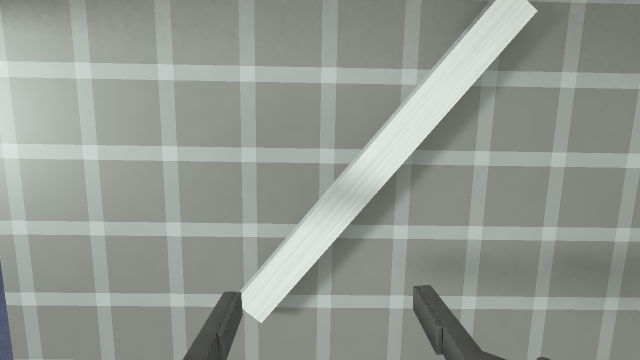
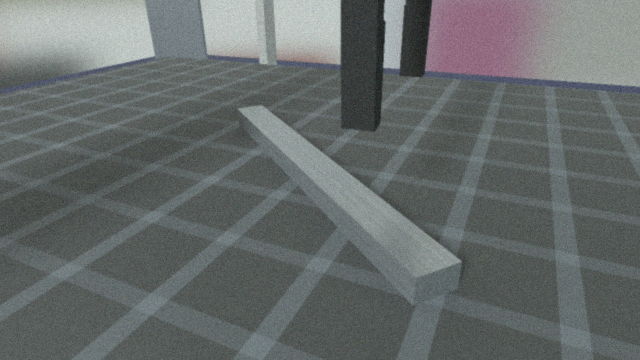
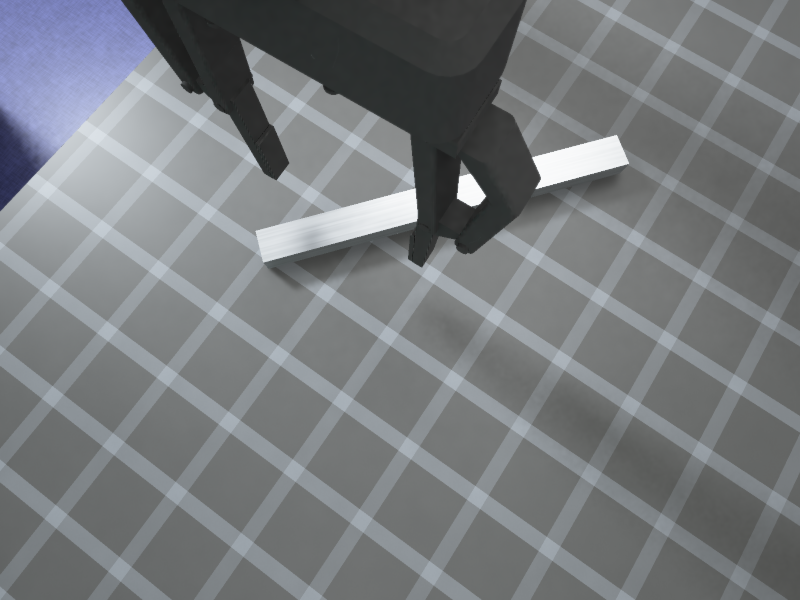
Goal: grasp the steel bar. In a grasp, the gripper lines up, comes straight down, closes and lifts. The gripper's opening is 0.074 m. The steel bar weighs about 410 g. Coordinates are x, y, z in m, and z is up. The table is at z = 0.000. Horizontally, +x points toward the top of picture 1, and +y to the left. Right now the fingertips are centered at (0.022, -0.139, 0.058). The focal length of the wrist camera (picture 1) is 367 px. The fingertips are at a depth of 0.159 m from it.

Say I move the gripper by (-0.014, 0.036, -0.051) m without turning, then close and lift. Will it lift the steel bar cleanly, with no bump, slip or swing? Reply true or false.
false

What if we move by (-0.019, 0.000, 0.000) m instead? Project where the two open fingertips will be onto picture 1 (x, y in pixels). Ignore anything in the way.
(243, 344) and (410, 338)

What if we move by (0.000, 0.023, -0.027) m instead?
(206, 277) and (353, 272)

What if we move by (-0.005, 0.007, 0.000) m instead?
(227, 313) and (396, 307)

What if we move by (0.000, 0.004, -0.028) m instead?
(243, 276) and (389, 271)

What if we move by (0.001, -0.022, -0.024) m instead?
(296, 277) and (444, 272)

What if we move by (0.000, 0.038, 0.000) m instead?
(152, 303) and (324, 298)

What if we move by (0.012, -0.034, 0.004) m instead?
(321, 280) and (497, 274)
